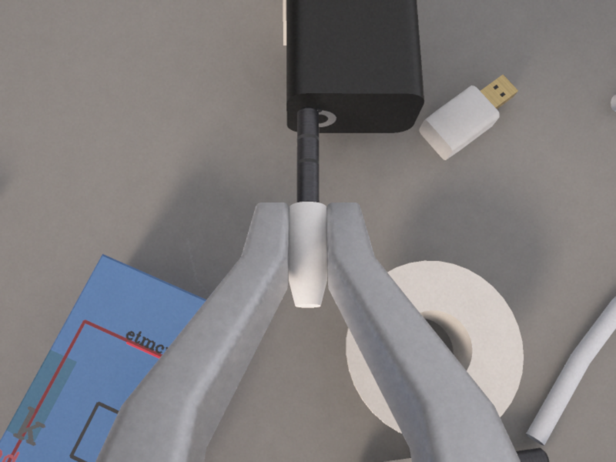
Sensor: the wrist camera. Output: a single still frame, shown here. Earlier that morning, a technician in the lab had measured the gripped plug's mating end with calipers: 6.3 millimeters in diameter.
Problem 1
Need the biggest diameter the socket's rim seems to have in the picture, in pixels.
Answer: 21 px

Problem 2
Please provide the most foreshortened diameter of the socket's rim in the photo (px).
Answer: 10 px

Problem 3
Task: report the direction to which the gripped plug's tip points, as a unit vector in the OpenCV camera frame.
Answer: [0.00, -0.96, 0.27]

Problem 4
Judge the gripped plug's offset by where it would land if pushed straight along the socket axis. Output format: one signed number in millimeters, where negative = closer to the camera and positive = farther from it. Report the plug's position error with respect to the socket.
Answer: -9.4

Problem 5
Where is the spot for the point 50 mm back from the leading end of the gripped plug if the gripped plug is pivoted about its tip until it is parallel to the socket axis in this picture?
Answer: (310, 278)

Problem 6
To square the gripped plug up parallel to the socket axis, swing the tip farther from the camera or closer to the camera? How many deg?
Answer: 0°

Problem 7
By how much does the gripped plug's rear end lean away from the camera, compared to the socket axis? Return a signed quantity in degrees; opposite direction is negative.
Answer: 0

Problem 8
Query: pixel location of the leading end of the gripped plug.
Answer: (308, 110)

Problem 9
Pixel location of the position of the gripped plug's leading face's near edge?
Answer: (307, 106)

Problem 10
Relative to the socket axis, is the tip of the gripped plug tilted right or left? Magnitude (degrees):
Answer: right, 1°

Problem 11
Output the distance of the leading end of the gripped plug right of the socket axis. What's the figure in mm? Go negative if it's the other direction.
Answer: -2.9

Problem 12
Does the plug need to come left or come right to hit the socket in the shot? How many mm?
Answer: Right, 2.9 mm

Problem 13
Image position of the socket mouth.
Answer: (317, 118)

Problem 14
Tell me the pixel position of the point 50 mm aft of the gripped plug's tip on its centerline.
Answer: (307, 278)

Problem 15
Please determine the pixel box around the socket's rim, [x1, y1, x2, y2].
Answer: [307, 114, 328, 123]

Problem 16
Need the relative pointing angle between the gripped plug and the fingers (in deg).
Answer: 38°

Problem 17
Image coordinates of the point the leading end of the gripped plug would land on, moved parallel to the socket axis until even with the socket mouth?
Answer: (307, 104)

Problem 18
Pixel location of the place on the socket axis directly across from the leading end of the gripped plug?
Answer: (317, 124)
